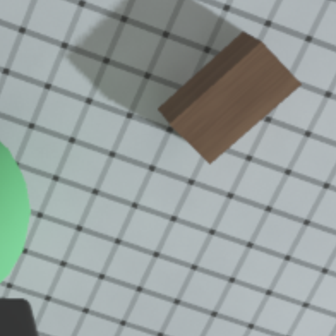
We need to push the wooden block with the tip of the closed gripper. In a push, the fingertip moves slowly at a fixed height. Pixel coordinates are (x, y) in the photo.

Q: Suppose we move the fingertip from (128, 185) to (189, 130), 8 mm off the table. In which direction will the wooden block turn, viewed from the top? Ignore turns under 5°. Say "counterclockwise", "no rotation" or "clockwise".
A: no rotation
